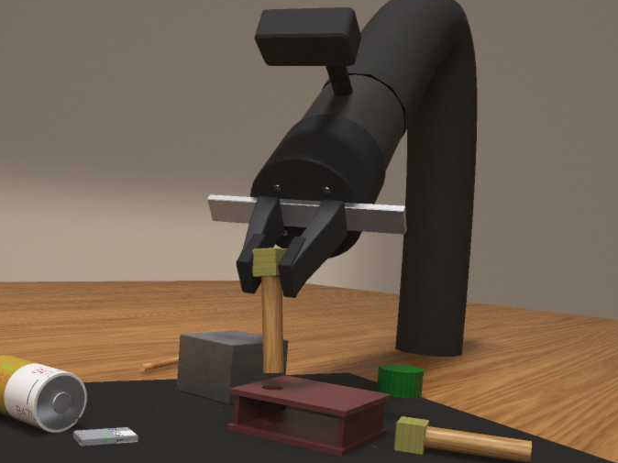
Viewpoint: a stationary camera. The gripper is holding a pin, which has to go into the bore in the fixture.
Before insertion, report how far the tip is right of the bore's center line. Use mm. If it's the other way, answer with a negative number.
0.0
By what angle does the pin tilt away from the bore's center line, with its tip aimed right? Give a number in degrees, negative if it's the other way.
5
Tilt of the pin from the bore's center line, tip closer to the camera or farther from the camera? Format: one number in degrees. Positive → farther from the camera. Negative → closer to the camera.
-5
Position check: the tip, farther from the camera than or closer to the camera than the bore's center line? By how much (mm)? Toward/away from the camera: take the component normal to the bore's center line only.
Can't tell exactly from this view: probably between 7.0 mm closer and 6.0 mm farther. I'd look again from closer, or from another side.
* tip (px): (273, 372)
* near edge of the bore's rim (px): (272, 390)
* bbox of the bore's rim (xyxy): [261, 385, 283, 390]
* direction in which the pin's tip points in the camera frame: [0.02, 1.00, -0.01]
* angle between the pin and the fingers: 52°
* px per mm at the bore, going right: 1.7
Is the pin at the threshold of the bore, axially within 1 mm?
no
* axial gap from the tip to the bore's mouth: 9.5 mm
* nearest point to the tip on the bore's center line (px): (273, 372)
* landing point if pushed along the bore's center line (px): (272, 387)
